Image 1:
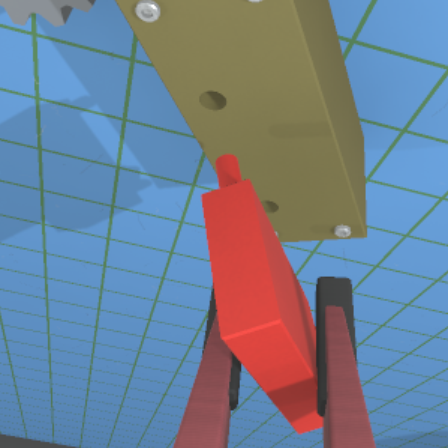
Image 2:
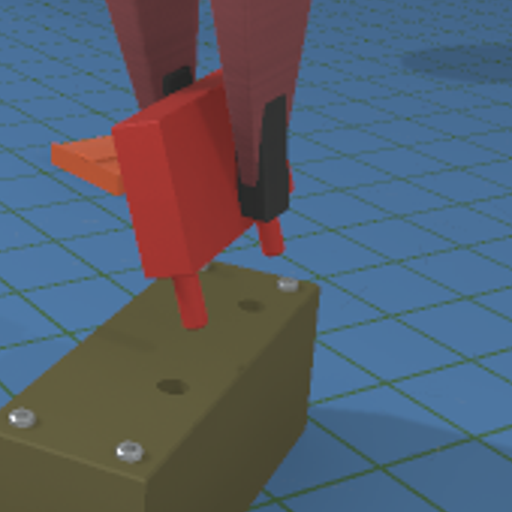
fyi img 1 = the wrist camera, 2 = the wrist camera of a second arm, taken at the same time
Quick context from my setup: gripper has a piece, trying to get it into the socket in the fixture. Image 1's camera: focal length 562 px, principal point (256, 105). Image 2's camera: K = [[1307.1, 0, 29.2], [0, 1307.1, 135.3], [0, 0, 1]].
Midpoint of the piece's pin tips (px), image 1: (252, 212)
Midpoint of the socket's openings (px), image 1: (243, 159)
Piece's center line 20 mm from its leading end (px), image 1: (269, 289)
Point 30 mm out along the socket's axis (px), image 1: (224, 283)
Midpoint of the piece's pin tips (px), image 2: (237, 287)
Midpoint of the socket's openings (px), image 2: (215, 343)
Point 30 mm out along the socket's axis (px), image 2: (227, 195)
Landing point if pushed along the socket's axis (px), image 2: (234, 323)
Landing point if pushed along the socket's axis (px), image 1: (256, 185)
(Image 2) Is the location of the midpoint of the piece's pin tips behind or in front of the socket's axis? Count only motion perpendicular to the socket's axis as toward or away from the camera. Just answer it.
Behind
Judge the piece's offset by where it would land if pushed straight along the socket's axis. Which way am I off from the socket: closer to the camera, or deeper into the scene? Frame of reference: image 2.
Deeper into the scene.
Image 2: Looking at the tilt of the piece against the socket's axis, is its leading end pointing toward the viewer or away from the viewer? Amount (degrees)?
6° toward
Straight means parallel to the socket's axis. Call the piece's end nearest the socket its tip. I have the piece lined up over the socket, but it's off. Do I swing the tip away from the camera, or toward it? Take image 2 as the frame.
Away from the camera.
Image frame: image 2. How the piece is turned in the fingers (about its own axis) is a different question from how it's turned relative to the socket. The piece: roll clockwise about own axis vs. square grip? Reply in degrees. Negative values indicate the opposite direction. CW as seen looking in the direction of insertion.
-16
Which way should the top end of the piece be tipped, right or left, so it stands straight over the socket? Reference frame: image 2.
It should be tipped right.
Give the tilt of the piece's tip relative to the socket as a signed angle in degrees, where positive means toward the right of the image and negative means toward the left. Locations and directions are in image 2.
+16°
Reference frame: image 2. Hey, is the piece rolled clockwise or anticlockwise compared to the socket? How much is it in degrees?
1° clockwise
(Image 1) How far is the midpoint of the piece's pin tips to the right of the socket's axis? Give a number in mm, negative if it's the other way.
3.9
